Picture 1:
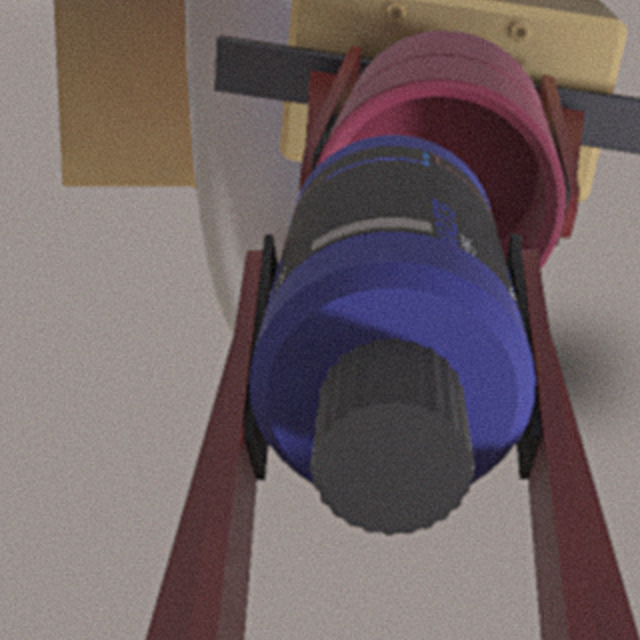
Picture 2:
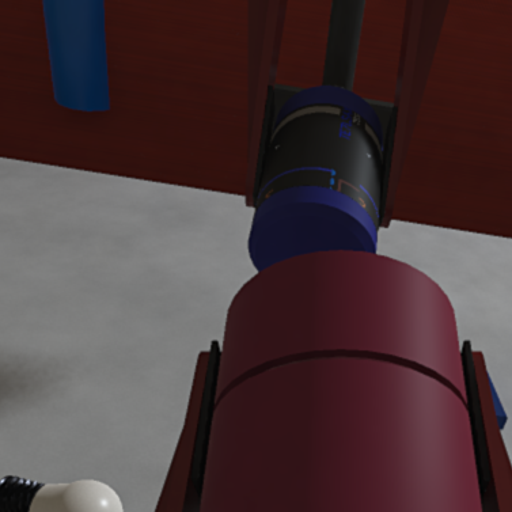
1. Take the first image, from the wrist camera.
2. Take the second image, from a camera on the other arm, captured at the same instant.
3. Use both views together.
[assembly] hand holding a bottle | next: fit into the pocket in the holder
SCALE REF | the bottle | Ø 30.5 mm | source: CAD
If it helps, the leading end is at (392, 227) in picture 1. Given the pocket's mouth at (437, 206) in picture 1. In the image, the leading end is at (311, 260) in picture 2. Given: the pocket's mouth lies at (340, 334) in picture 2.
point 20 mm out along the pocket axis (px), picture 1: (433, 247)
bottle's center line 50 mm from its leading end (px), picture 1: (392, 401)
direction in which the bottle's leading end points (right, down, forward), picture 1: [-0.01, -0.43, 0.90]
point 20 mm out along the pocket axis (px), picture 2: (340, 264)
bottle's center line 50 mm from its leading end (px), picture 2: (329, 134)
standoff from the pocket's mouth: 26 mm
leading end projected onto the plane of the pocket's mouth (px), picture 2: (307, 348)
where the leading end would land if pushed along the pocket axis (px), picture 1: (403, 175)

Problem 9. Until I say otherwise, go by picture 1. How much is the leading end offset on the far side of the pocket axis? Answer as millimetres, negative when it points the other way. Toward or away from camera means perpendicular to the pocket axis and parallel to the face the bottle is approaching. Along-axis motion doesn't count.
-5

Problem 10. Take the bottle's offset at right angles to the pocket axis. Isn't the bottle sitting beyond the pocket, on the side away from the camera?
No

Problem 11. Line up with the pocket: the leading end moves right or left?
right

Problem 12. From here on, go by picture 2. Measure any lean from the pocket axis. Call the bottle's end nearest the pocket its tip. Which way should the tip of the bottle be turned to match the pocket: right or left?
Right
